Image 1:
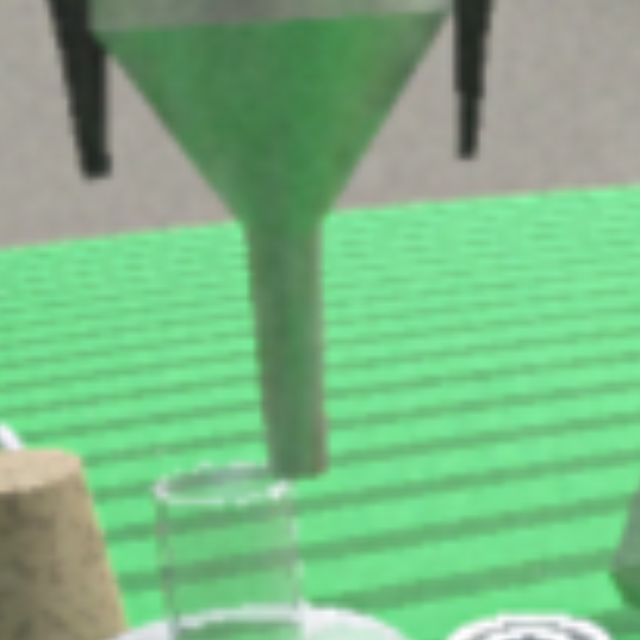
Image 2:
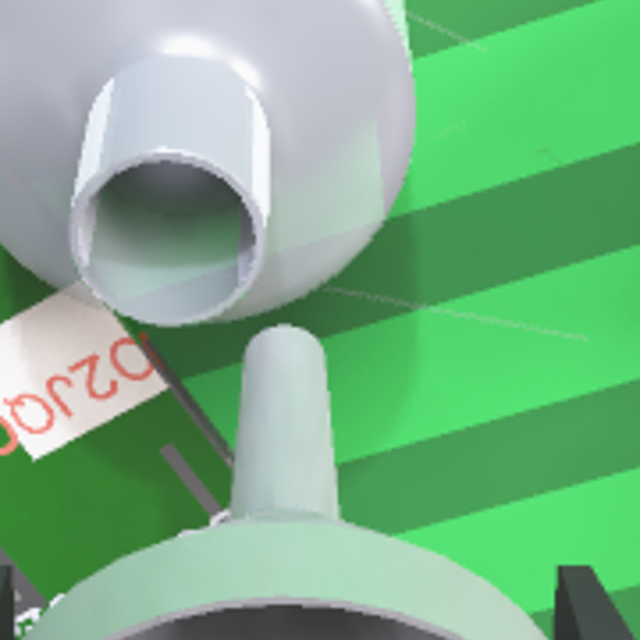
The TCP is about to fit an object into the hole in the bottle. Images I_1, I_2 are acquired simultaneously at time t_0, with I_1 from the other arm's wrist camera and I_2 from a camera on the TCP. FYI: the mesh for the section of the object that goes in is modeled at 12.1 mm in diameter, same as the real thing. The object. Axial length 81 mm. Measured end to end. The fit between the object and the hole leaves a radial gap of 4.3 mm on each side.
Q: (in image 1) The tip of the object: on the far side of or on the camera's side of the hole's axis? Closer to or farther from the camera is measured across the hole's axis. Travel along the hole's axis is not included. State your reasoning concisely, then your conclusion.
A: Image 1: leading end at (298, 472), hole at (222, 482)
Image 2: leading end at (284, 360), hole at (167, 241)
Let g be the gap along the axis, d the offset away from image 1's camera, and s the offset to the right in image 1
s ≈ 12.3 mm
In image 1 it looks 0.5 mm out along the axis: 0.96 g + 0.29 d - 0.01 s = 0.5
In image 2 it looks 12.6 mm out along the axis: 0.46 g - 0.86 d - 0.2 s = 12.6
Solving: g = 5.1 mm, d = -14.8 mm
Answer: Camera's side
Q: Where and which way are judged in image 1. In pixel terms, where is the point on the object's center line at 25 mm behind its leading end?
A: (288, 317)
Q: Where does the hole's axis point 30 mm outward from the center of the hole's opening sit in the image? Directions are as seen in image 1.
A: (208, 305)
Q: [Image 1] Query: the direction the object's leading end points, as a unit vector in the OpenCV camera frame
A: [0.01, 0.94, 0.35]
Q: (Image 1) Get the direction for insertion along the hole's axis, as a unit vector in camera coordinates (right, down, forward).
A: [0.01, 0.94, 0.35]
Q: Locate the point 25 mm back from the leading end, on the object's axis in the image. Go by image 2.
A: (284, 478)
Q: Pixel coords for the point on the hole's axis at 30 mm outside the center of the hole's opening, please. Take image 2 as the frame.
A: (153, 373)
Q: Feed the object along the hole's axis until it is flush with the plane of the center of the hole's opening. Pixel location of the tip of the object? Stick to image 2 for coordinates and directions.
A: (284, 339)
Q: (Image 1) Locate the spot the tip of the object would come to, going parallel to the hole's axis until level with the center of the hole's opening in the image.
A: (301, 503)
